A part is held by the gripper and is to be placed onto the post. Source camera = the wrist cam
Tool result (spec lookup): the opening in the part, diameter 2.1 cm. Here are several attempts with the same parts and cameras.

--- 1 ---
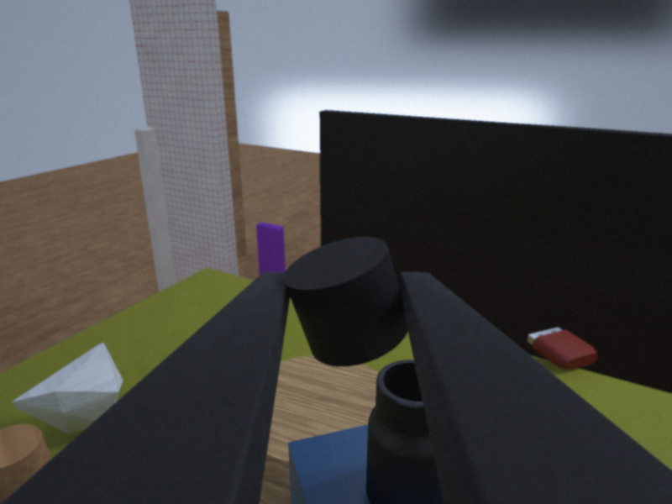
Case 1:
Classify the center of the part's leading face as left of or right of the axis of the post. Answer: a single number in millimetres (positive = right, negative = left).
-13.9
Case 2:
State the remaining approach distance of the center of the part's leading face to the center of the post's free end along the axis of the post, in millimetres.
14.5 mm

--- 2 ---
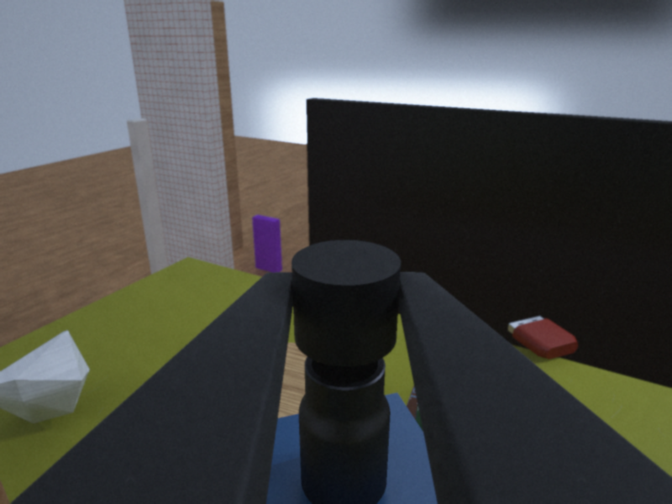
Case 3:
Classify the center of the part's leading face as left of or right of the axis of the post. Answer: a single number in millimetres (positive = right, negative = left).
0.1
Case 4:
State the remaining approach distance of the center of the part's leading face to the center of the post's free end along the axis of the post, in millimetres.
5.1 mm

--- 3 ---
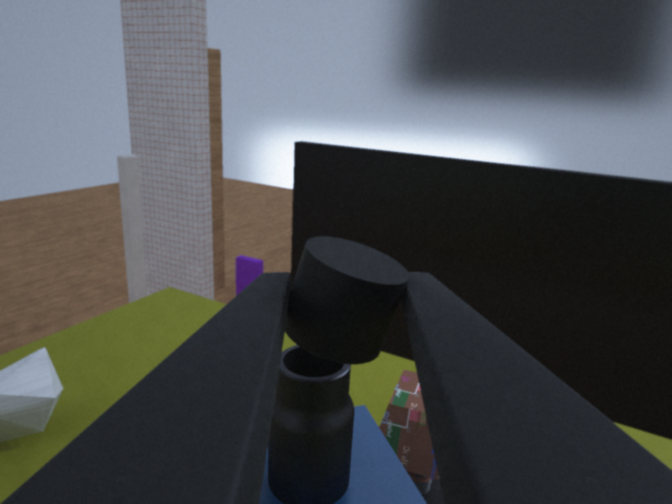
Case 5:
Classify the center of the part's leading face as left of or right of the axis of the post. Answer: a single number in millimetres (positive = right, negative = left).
4.0
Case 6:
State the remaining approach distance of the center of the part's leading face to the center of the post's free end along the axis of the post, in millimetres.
11.4 mm

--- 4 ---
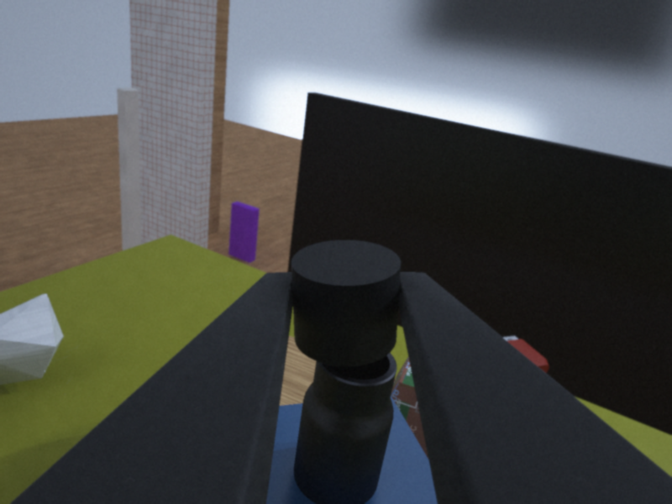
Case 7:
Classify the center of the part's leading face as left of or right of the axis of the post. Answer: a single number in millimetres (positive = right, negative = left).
-3.7
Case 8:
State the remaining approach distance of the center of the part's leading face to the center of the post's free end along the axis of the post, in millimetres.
4.0 mm

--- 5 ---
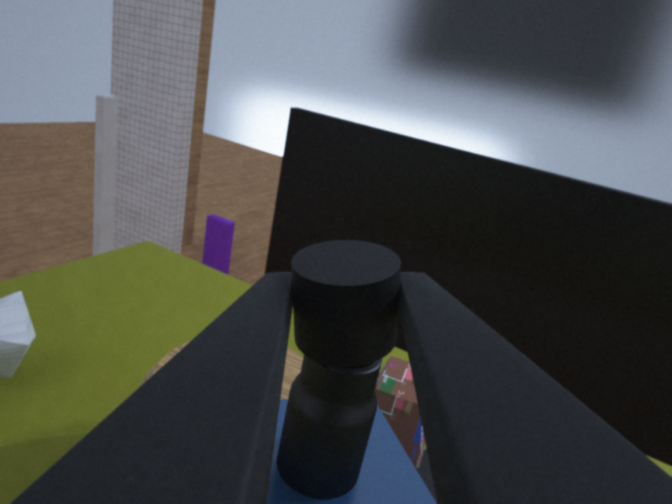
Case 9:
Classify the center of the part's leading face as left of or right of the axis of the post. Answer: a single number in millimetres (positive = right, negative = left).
-0.5
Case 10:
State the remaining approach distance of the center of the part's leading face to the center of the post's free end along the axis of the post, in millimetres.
4.8 mm

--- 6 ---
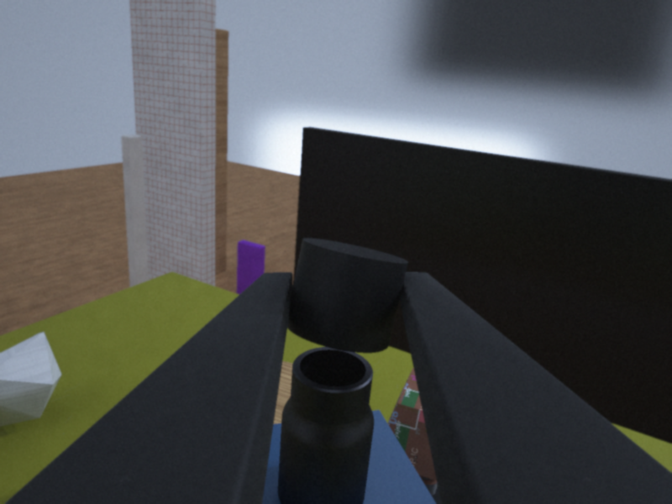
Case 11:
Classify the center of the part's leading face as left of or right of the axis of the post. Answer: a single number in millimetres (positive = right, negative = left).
0.2
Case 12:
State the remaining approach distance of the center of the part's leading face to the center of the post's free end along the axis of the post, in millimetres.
8.8 mm
